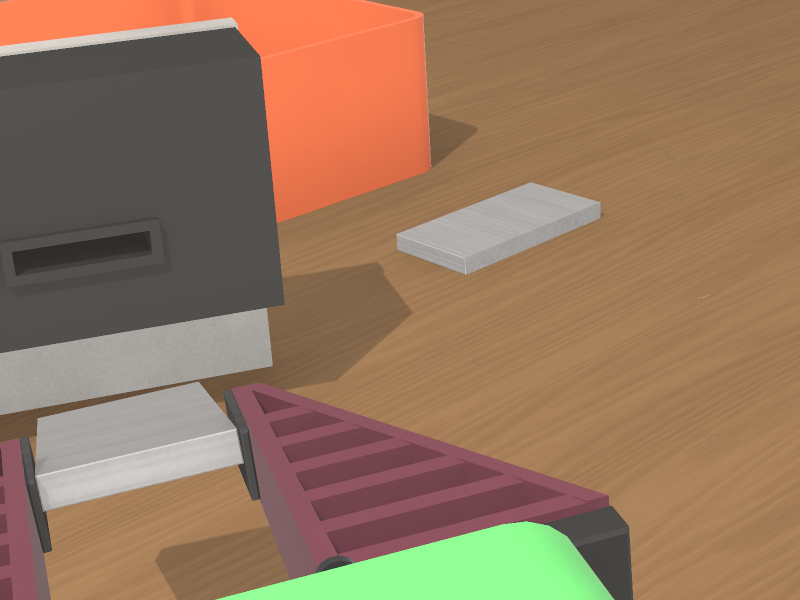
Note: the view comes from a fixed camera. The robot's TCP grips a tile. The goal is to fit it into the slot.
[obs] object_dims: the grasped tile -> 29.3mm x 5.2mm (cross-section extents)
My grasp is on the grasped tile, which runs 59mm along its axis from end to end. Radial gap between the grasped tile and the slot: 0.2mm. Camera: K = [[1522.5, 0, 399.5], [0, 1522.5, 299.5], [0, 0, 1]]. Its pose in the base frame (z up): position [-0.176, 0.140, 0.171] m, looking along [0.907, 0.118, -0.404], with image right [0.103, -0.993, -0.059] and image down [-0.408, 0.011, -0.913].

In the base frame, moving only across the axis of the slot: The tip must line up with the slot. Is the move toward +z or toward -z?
+z
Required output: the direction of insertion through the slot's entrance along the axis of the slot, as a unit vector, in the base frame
[0.93, 0.38, 0.00]
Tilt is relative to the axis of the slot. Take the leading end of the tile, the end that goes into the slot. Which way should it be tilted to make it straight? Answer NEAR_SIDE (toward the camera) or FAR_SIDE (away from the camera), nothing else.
NEAR_SIDE
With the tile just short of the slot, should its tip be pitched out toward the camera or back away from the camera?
Out toward the camera
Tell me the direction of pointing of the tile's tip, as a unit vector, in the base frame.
[0.89, 0.34, -0.32]
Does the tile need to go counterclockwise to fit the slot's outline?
No
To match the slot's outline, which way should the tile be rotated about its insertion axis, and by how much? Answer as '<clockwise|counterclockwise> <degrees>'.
clockwise 3
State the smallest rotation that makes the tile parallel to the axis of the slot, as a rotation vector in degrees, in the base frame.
[7, -17, 1]
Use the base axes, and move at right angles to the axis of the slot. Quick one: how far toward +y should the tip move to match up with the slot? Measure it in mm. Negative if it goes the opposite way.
0
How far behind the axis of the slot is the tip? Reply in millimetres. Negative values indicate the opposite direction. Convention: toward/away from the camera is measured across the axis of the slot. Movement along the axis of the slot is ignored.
+7
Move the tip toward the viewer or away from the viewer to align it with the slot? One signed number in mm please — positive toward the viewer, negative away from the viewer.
+7
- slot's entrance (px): (83, 253)
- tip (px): (122, 413)
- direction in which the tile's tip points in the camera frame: [-0.22, -0.07, 0.97]
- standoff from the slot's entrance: 65 mm
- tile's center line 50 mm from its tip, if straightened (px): (161, 557)
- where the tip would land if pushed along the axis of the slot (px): (86, 282)
